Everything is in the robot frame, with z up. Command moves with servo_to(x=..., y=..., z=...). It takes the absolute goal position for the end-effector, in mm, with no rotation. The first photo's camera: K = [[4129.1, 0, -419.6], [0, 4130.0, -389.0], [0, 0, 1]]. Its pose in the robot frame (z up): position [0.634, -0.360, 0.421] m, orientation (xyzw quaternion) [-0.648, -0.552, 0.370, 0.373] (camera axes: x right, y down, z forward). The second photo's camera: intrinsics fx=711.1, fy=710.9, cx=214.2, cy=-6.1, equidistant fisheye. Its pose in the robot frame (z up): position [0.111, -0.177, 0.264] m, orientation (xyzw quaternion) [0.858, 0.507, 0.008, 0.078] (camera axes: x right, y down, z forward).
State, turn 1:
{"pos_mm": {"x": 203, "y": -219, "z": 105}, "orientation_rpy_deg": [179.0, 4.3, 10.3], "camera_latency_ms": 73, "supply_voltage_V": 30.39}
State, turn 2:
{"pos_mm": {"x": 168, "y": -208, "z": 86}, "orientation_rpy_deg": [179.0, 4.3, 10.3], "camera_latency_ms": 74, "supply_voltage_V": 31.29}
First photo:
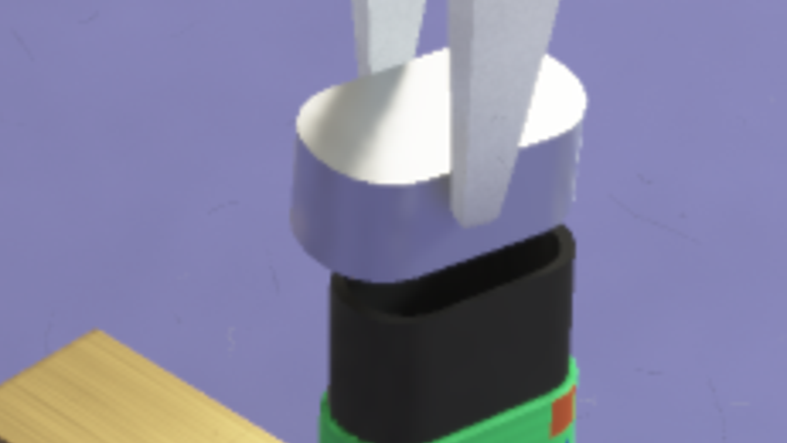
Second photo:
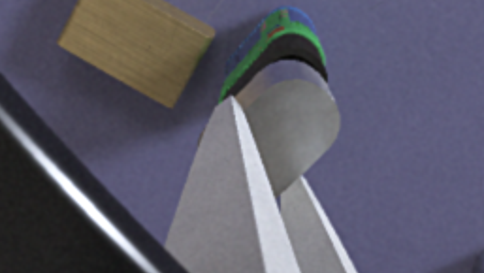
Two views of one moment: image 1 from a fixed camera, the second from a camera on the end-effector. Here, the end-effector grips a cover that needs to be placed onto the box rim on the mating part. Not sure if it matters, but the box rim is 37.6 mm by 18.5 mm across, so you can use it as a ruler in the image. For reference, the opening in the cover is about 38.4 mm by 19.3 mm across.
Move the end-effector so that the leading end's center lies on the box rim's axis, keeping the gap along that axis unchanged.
servo_to(x=167, y=-204, z=86)
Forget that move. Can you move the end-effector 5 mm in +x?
servo_to(x=173, y=-208, z=86)
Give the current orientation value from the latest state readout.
[179.0, 4.3, 10.3]
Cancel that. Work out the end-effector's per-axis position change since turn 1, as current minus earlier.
{"x": -35, "y": 11, "z": -19}
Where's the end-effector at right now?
{"x": 168, "y": -208, "z": 86}
